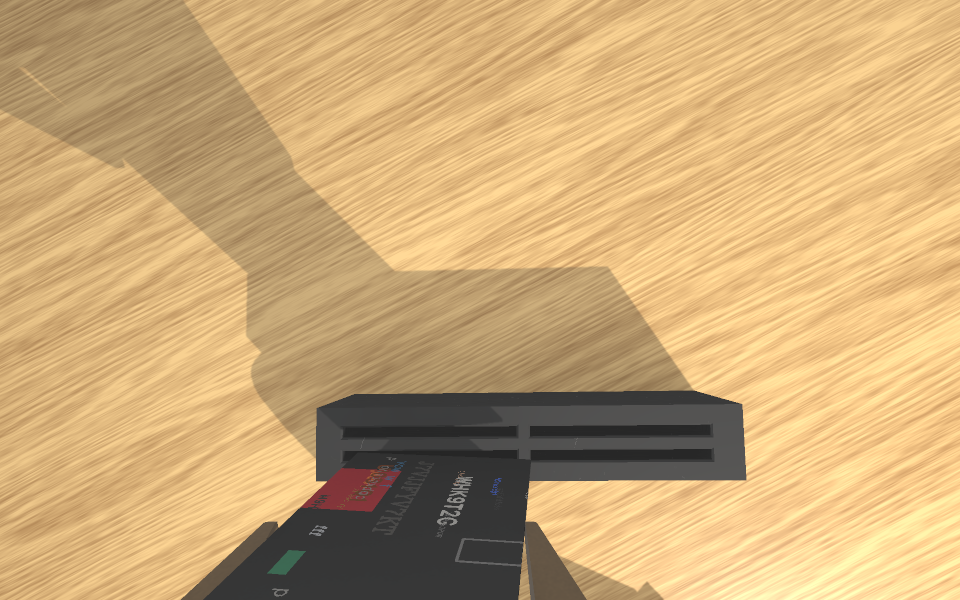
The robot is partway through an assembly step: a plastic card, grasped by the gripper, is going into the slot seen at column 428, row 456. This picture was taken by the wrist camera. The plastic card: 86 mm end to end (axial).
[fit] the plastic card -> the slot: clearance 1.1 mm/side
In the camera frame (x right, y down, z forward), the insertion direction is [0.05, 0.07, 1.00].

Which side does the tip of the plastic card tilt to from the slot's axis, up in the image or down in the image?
up
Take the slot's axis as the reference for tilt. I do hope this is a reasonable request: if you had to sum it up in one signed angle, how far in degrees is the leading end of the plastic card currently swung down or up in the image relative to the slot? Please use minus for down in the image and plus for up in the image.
+7°
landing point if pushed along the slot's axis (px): (445, 452)
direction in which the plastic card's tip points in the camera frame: [0.13, -0.06, 0.99]
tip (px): (442, 457)
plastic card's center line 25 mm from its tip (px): (422, 491)
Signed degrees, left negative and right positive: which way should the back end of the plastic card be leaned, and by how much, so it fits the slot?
+5°
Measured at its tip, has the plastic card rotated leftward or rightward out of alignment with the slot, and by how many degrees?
Rightward, 5°
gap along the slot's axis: 6.5 mm
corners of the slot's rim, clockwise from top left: (342, 451), (517, 450), (517, 460), (342, 461)
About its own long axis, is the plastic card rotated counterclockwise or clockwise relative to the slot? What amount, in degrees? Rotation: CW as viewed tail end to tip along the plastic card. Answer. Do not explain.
1° clockwise
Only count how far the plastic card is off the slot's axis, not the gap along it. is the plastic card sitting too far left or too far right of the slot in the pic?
too far right
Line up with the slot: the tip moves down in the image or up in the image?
down
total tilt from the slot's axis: 9°
